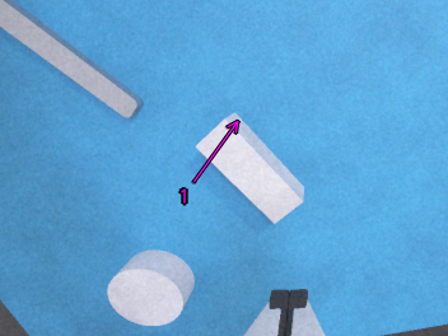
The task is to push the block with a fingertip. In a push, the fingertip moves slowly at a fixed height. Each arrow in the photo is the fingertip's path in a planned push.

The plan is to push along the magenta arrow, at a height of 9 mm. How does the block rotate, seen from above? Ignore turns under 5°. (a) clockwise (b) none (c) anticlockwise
a
